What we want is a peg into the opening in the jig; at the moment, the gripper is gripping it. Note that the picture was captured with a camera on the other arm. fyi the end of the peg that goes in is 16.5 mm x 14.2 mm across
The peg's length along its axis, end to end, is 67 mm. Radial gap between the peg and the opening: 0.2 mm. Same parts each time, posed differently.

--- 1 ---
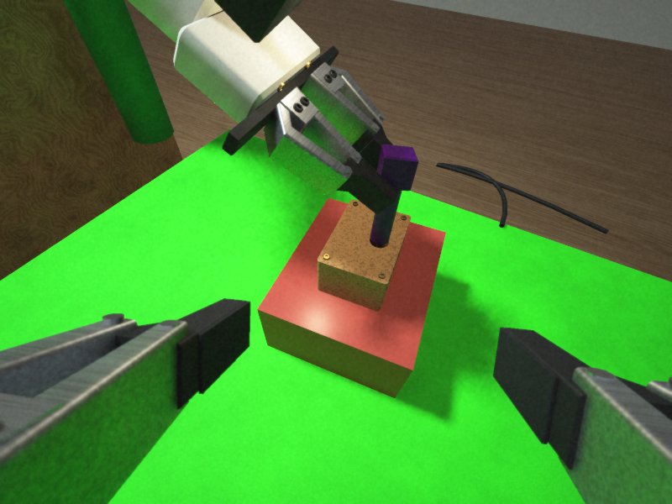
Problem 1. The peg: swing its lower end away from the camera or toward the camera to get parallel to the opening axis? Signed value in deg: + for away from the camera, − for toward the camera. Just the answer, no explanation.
10
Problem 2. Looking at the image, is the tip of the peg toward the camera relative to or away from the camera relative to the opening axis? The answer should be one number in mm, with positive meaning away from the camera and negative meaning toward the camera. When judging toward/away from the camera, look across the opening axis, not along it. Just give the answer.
-1.9
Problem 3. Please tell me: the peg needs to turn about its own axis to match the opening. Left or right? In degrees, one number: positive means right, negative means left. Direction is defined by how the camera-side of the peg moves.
-19
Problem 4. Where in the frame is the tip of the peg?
(379, 239)
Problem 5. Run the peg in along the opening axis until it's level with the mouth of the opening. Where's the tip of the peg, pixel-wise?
(378, 242)
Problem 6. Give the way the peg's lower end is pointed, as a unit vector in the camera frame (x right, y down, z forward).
[-0.09, 0.74, 0.66]

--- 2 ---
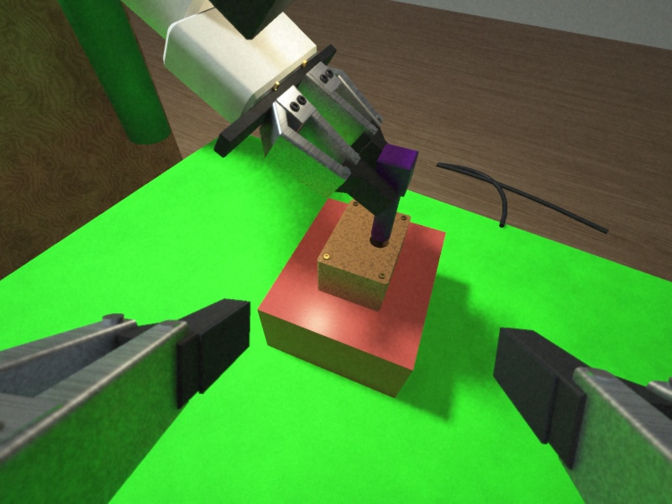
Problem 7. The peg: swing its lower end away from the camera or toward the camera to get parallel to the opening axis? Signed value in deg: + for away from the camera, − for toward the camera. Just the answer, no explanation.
0
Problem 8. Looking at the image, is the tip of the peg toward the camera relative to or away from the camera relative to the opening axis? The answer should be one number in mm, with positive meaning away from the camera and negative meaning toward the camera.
0.0
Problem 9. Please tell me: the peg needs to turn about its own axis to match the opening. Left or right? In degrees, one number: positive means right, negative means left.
0
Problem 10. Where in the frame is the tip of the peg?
(380, 235)
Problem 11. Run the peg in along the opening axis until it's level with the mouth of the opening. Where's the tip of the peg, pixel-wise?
(379, 240)
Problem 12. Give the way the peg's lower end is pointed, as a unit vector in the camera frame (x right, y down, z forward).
[-0.04, 0.63, 0.77]

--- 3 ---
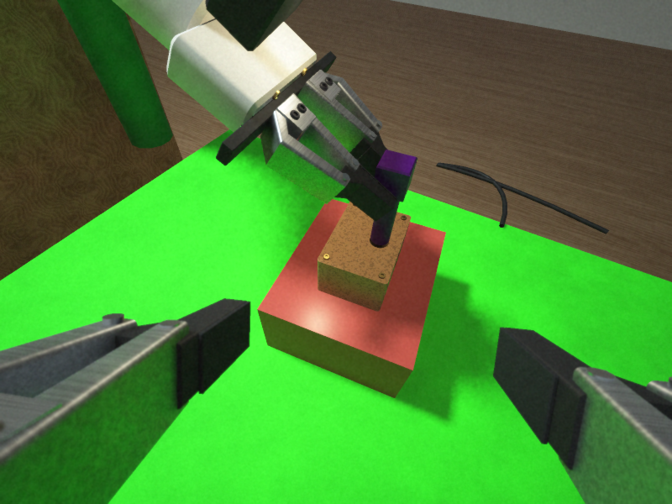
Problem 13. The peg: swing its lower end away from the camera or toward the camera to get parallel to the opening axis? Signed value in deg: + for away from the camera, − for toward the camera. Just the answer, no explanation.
0
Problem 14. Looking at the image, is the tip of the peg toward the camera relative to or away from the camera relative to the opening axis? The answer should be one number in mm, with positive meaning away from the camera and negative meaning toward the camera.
0.1
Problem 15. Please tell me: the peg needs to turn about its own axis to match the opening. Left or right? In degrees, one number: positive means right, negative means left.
0
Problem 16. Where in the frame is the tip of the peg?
(379, 238)
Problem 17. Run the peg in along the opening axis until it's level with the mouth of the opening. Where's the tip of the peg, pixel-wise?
(379, 240)
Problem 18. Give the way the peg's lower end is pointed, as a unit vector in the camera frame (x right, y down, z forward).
[-0.04, 0.63, 0.78]

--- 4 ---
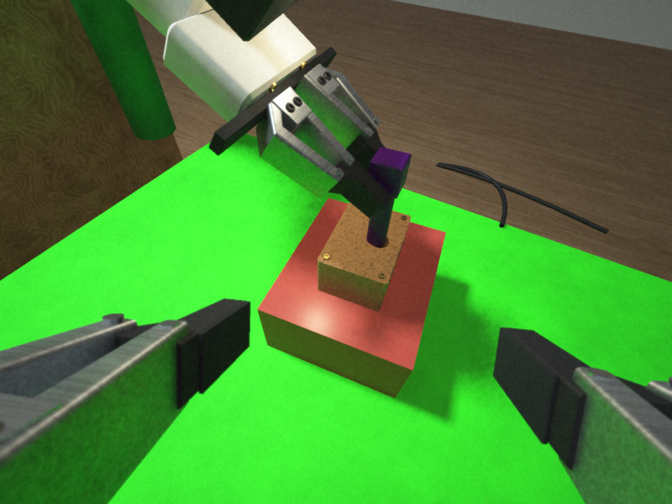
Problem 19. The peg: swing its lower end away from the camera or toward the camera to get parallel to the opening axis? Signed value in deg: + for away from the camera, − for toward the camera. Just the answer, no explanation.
4
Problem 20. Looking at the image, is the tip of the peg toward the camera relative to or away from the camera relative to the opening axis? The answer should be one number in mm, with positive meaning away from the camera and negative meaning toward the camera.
-3.1
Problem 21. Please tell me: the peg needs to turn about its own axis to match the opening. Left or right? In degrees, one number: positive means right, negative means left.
2
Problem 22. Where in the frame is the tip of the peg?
(375, 240)
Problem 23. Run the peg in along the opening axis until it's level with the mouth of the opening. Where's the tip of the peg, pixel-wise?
(375, 243)
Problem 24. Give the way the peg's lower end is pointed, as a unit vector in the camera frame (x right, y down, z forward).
[-0.04, 0.68, 0.73]

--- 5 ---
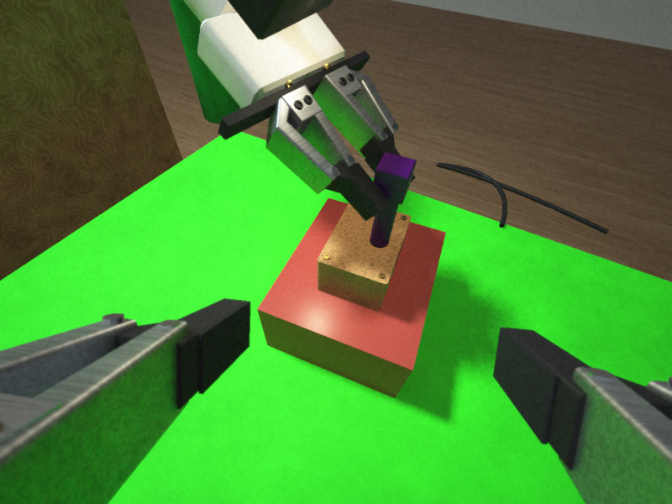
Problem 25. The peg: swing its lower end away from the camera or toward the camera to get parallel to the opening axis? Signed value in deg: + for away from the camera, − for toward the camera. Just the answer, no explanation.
0
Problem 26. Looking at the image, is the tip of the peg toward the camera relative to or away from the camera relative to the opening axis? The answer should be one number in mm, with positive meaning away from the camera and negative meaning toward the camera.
0.0
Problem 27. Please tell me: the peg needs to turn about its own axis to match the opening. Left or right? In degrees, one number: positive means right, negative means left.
0
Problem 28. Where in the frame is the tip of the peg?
(379, 240)
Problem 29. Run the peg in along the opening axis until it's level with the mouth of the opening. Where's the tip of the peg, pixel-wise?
(379, 240)
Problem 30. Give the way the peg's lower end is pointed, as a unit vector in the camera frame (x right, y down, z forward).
[-0.04, 0.63, 0.78]

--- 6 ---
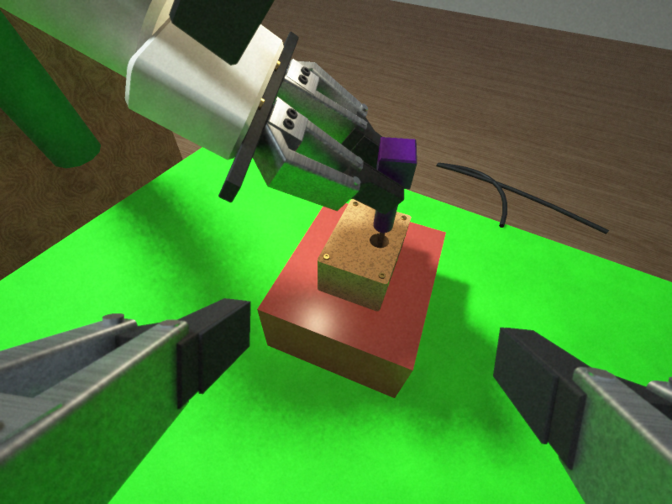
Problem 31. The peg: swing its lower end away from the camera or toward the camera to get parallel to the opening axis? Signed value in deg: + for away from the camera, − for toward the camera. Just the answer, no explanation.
-7
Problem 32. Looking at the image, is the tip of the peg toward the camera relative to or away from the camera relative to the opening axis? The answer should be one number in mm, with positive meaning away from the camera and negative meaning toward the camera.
2.4
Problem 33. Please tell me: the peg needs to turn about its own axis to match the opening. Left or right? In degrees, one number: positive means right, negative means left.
-15
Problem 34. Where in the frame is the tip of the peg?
(382, 225)
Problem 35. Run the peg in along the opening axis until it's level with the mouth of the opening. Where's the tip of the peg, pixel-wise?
(380, 238)
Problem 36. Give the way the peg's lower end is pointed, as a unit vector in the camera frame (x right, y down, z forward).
[0.01, 0.54, 0.84]

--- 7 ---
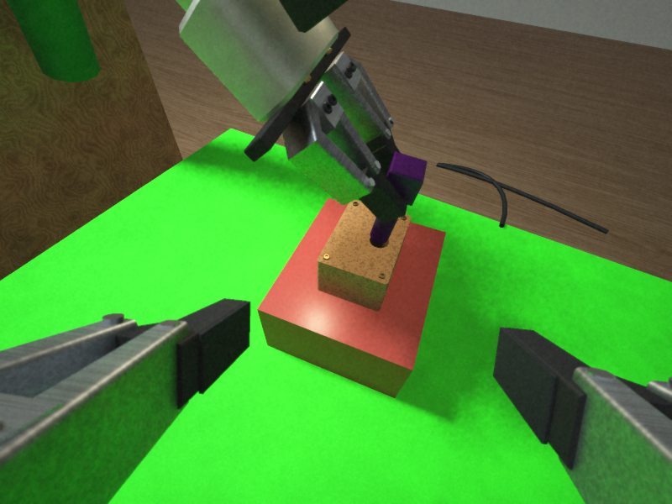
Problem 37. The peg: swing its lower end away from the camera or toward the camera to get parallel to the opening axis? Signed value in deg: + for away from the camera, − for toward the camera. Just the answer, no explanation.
-4
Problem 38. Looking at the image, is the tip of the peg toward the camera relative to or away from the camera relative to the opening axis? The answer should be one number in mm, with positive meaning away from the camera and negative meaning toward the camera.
1.9
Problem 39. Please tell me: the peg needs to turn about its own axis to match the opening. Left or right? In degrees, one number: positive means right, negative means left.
-6
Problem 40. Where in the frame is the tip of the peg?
(379, 236)
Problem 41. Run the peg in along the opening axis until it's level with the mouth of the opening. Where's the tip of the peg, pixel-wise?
(378, 238)
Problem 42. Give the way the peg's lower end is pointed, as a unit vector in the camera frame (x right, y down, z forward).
[-0.14, 0.55, 0.82]

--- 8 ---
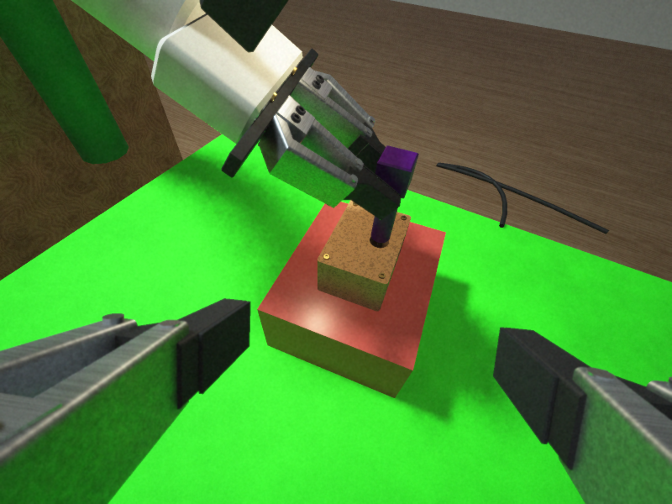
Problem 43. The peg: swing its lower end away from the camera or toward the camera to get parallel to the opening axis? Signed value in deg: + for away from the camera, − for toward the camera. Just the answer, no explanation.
0
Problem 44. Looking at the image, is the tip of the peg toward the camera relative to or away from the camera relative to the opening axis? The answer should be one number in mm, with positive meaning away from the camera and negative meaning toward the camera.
-0.1
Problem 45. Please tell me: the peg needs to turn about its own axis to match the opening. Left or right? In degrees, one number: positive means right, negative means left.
0
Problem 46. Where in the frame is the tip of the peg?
(380, 236)
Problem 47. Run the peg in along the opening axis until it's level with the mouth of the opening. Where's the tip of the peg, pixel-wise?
(379, 240)
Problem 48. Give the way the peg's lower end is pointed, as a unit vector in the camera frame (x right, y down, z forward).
[-0.04, 0.63, 0.78]
